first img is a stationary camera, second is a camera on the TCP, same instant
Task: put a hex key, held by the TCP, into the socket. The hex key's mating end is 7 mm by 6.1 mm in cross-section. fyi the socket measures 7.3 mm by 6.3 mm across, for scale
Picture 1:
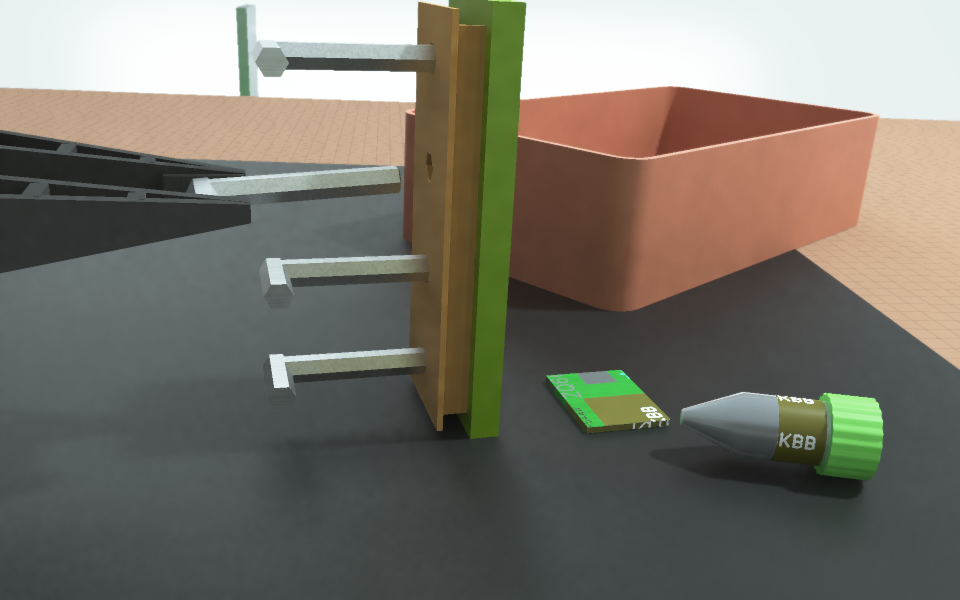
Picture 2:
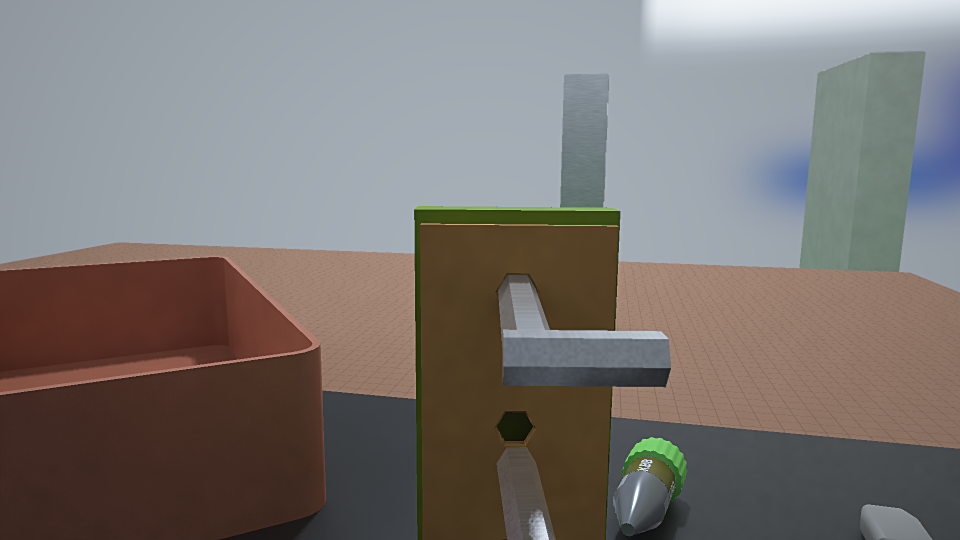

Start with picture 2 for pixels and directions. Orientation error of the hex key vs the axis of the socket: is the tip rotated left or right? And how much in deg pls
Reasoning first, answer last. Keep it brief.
Tip at (516, 461)
20 mm back along its center line: (529, 530)
If it were straight, that would be at (521, 524)
The difference has a component of 7.3 px right
At about 6.76 px/mm, that's 7.3 / 6.76 = 1.1 mm
Its rear end leans asin(1.1 / 20) = 3° that way, so its tip points left
Answer: 3° left
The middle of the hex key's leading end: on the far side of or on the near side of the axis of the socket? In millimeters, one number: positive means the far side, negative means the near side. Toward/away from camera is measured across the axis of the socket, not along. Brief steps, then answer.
Picture 2: tip at (516, 461), socket at (515, 428)
Picture 1: tip at (398, 179), socket at (428, 167)
Let g be the gap along the axis, d the offset away from picture 2's camera, and s the offset to the right in picture 2
s ≈ -0.4 mm
In picture 2 it looks 5.7 mm out along the axis: 0.4 g + 0.91 d = 5.7
In picture 1 it looks 7.6 mm out along the axis: 0.97 g + 0.02 d - 0.22 s = 7.6
Solving: g = 7.7 mm, d = 2.9 mm
Answer: 2.9
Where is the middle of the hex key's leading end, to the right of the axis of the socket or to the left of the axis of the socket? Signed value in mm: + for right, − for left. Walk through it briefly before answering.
Tip at (516, 461), socket at (515, 428)
Gap along the axis ≈ 7.6 mm
Pushed straight in, it lands at (514, 443)
Its miss has a component of 2.0 px left
Scale that way ≈ 5.3 px/mm
Offset = 2.0 / 5.3 = 0.4 mm
Answer: -0.4
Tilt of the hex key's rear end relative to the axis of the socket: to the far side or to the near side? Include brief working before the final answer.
Tip at (516, 461)
20 mm back along its center line: (529, 530)
If it were straight, that would be at (521, 524)
The difference has a component of 6.6 px to the far side
At about 6.19 px/mm, that's 6.6 / 6.19 = 1.1 mm
Its rear end leans asin(1.1 / 20) = 3° that way, so its tip points to the near side
Answer: Far side
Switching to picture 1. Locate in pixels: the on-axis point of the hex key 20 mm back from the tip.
(317, 185)
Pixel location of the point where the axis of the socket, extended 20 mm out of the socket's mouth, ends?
(348, 168)
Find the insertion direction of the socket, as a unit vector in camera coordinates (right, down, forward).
[0.96, -0.05, 0.26]
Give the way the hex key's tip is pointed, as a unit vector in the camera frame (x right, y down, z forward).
[0.95, -0.11, 0.30]
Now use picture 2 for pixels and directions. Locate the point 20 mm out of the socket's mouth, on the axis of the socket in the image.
(520, 481)
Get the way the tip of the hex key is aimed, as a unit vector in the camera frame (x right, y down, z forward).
[-0.05, -0.22, 0.97]
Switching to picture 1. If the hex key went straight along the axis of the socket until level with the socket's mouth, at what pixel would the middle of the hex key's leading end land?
(428, 178)
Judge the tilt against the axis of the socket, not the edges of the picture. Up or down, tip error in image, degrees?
Up 3°
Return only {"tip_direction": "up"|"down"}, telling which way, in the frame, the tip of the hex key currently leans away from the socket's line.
{"tip_direction": "up"}
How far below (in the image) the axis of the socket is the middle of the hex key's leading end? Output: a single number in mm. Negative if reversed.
2.8
